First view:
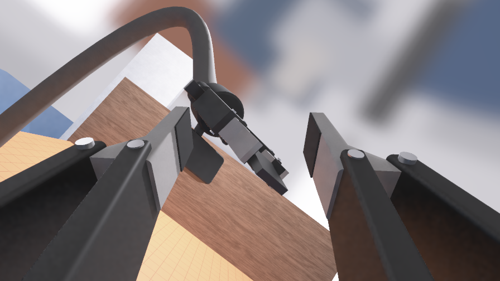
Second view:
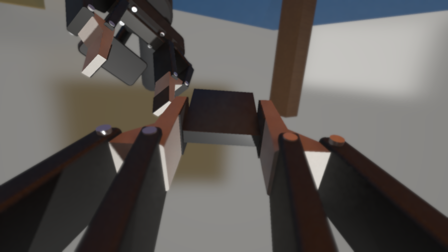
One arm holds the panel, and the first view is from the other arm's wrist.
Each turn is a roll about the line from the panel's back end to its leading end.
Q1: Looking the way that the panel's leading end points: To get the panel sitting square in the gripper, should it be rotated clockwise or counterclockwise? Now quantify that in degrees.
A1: Counterclockwise, 2°

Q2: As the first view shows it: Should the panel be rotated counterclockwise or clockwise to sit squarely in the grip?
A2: Clockwise

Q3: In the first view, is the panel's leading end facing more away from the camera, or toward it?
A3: Toward

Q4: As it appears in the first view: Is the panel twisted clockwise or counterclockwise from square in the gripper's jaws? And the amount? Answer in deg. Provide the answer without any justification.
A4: Counterclockwise, 2°

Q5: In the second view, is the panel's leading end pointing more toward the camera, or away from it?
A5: Away
